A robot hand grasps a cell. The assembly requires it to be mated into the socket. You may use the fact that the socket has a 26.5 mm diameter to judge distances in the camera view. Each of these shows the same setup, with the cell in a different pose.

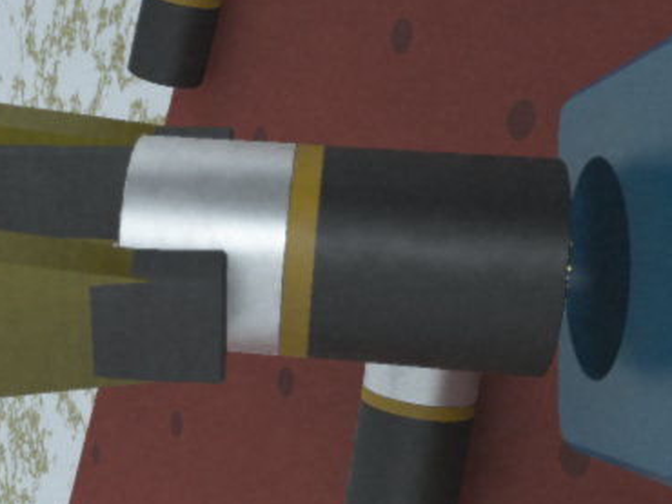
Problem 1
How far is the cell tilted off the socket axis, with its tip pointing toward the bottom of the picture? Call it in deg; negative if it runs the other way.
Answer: 4
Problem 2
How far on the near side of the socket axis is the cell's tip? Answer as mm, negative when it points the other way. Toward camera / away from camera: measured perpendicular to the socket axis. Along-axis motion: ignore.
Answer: 0
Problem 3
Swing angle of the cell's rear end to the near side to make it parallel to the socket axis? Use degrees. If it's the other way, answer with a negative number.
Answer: 6
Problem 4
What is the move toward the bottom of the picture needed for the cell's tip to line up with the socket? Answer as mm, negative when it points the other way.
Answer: 0
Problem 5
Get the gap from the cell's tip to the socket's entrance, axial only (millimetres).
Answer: 5 mm

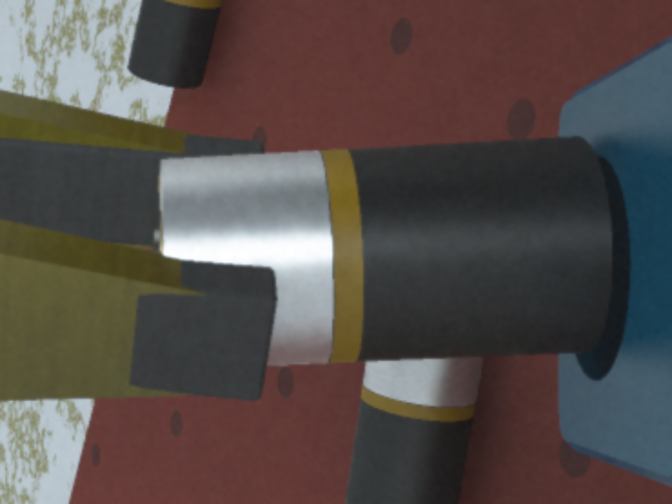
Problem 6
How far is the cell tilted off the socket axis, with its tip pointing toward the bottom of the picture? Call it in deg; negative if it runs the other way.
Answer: -3
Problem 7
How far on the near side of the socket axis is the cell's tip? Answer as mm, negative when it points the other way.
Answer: -3
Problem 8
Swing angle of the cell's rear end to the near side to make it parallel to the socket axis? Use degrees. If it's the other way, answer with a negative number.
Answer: 0
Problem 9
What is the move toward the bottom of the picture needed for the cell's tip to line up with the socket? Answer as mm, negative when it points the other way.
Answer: 3
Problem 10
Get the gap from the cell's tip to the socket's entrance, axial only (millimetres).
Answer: 1 mm

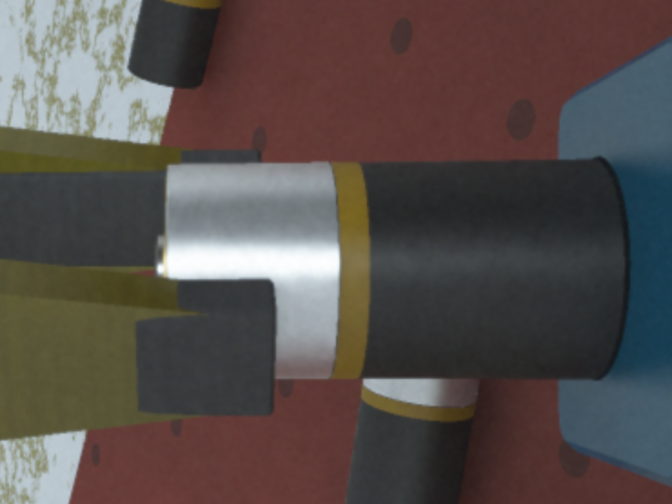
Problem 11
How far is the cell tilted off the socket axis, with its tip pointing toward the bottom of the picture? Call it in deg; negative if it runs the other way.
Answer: 0
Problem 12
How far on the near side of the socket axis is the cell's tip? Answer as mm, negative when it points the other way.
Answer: 0
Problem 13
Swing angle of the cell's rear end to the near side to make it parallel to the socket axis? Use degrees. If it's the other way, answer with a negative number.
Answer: 0
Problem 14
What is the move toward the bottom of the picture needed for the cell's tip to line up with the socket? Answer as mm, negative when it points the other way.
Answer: 0
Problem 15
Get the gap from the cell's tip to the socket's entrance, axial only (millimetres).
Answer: 0 mm

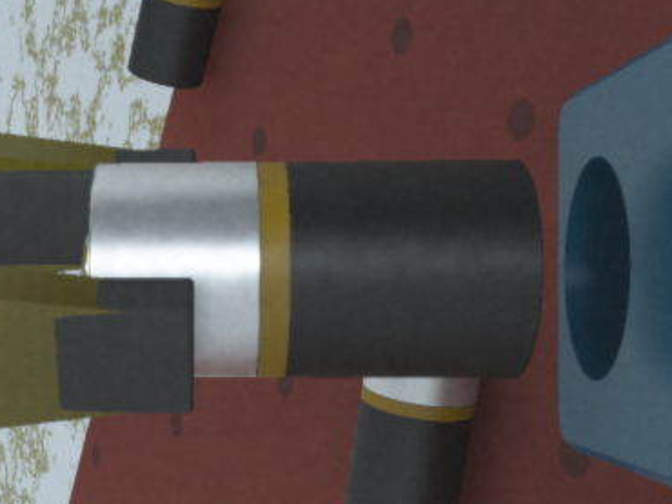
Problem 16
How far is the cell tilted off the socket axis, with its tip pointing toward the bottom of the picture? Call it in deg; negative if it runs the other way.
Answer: 0
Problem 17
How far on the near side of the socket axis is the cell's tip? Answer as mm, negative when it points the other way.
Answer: 0
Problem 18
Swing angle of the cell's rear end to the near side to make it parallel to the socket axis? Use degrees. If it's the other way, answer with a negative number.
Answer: 0
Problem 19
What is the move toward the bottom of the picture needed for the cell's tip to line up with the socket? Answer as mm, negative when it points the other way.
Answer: 0
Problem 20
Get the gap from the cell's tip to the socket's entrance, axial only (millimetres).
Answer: 9 mm

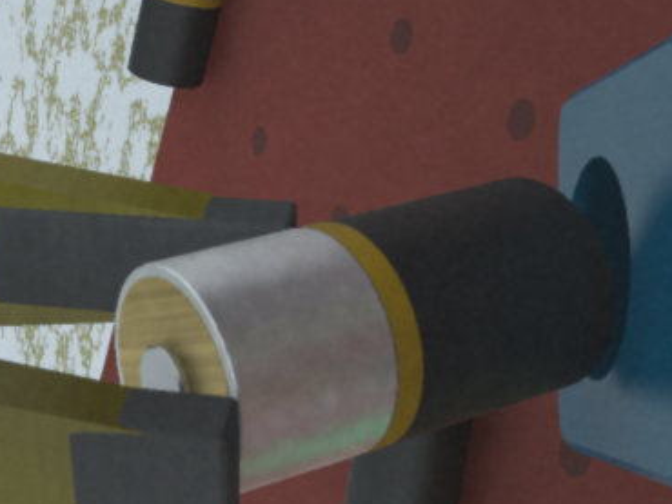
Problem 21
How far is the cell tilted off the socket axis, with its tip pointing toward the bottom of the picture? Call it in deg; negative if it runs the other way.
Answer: -12
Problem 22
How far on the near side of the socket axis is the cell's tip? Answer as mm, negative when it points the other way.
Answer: -2
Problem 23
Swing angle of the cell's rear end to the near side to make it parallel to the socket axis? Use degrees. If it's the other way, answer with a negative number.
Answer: -30
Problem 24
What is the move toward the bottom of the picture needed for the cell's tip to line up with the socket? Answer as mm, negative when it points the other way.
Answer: -2
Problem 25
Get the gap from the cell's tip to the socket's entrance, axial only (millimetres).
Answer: 7 mm

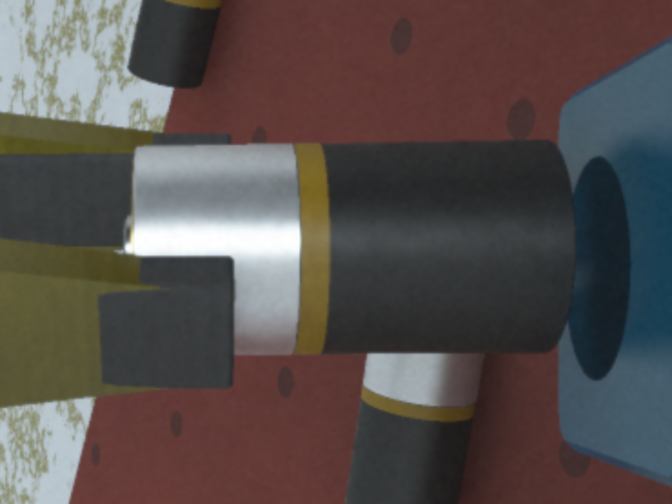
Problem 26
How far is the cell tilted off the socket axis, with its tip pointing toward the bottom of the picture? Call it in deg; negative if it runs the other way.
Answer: 0
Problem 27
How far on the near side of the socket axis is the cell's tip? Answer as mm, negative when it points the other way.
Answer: -5
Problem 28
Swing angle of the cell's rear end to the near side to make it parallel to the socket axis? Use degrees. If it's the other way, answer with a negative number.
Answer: -1
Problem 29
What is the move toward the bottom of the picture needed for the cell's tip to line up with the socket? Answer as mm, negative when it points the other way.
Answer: 3
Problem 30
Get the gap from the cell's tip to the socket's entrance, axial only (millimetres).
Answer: 4 mm

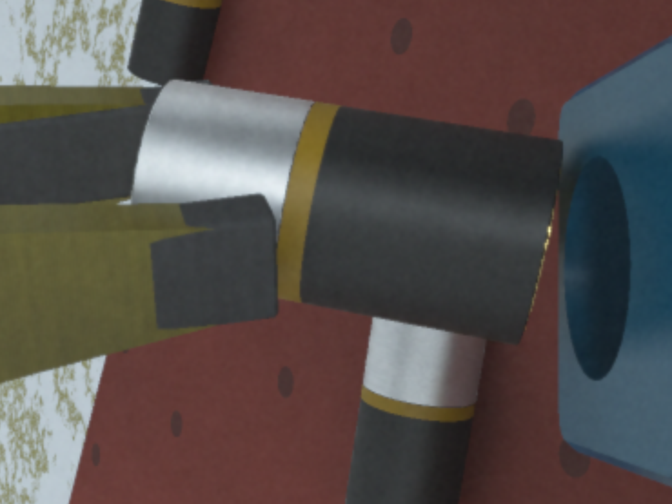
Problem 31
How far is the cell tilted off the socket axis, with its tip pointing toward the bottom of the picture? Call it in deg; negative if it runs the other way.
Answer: 11
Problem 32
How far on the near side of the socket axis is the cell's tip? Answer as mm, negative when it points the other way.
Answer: -9
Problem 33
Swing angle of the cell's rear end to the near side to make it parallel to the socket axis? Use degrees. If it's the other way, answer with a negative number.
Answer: 11
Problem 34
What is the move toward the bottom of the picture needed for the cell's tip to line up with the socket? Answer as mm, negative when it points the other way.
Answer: 3
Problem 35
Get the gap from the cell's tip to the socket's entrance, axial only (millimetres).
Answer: 4 mm

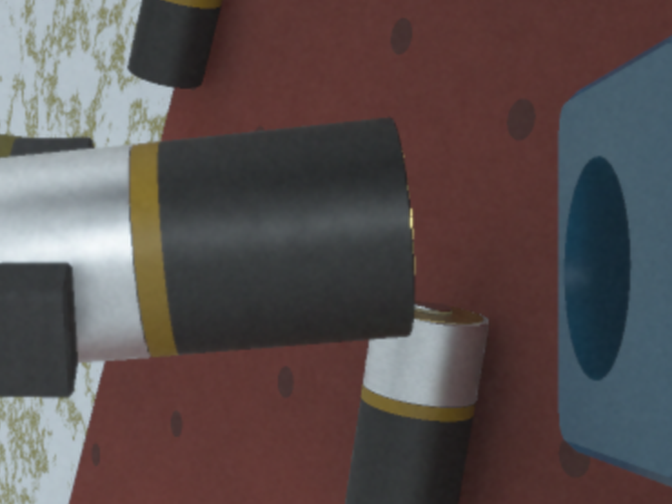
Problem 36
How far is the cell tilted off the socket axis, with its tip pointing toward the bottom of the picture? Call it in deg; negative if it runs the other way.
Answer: -5
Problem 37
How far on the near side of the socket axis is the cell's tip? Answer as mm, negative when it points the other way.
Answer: 2
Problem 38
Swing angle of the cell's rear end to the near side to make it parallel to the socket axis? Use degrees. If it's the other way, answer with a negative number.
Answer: 3
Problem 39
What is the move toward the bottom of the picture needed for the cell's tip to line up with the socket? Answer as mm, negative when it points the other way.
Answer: 5
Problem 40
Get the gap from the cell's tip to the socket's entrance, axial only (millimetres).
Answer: 23 mm
